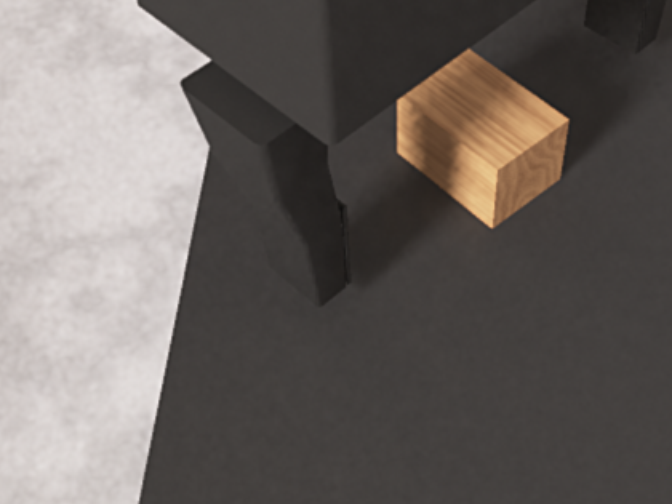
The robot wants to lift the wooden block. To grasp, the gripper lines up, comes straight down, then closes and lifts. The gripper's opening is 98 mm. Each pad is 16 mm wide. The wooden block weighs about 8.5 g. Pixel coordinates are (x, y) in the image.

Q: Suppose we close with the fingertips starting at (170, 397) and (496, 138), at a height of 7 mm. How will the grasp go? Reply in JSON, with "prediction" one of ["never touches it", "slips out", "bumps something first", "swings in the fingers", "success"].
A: {"prediction": "bumps something first"}
